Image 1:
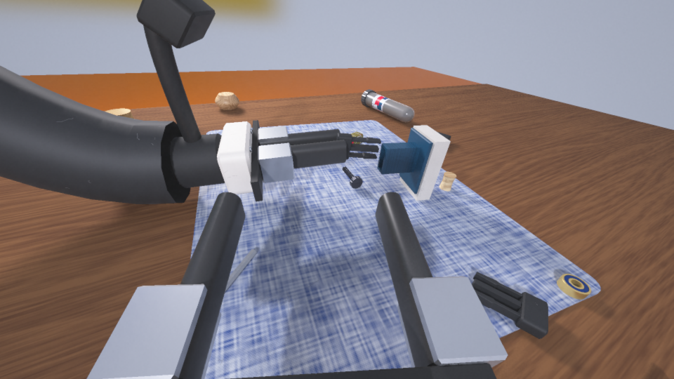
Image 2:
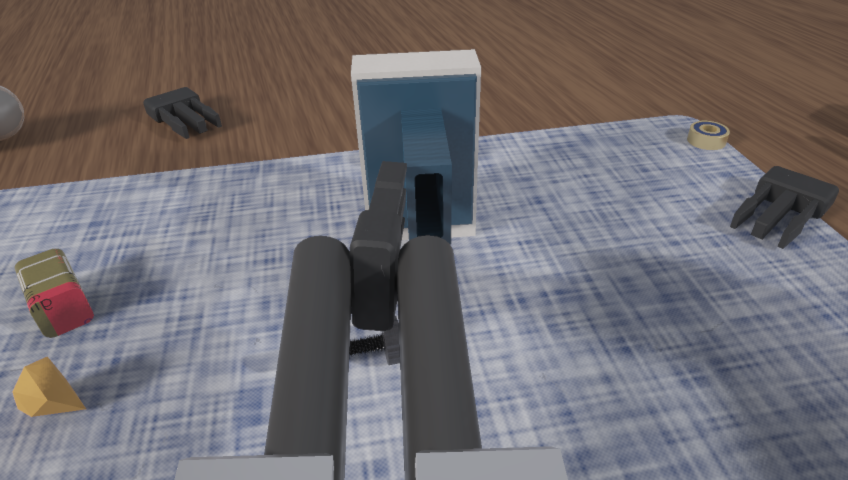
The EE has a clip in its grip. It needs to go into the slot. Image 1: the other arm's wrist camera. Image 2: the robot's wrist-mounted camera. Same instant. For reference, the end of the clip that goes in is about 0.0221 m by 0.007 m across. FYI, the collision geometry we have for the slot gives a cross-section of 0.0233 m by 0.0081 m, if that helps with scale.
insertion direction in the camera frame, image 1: [0.97, -0.08, 0.21]
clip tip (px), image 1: (378, 148)

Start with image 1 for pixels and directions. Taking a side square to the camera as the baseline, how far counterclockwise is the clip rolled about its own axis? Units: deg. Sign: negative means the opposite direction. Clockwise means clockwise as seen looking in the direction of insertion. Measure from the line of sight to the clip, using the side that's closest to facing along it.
-28.5

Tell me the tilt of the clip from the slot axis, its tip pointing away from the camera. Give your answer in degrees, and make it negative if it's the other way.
-5.1

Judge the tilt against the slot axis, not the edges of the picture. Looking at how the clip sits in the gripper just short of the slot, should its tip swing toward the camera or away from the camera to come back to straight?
Its tip should swing 5.1° away from the camera.
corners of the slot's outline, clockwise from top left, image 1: (382, 146), (385, 150), (381, 171), (378, 167)
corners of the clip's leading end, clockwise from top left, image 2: (381, 161), (407, 162), (404, 223), (381, 221)
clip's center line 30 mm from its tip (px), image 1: (349, 147)
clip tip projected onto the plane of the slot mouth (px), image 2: (393, 191)
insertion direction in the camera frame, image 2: [-0.06, -0.61, 0.79]

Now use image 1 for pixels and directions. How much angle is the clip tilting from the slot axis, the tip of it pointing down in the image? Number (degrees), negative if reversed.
+6.3
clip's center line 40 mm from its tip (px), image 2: (374, 280)

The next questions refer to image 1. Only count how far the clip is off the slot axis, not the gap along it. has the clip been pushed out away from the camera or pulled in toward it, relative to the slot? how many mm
pushed out away from the camera, 6.0 mm

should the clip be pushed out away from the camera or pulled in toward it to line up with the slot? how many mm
pulled in toward the camera, 6.0 mm
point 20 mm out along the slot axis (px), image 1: (363, 160)
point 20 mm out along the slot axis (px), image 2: (434, 250)
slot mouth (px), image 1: (381, 159)
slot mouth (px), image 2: (429, 207)
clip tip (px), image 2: (393, 193)
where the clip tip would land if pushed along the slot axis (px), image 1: (379, 148)

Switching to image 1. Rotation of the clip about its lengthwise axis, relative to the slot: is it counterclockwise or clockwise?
clockwise
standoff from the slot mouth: 1.1 mm

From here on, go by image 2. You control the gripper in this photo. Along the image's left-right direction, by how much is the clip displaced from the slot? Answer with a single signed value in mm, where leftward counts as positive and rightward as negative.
+10.0 mm

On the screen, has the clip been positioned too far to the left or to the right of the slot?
It has been positioned too far to the left.
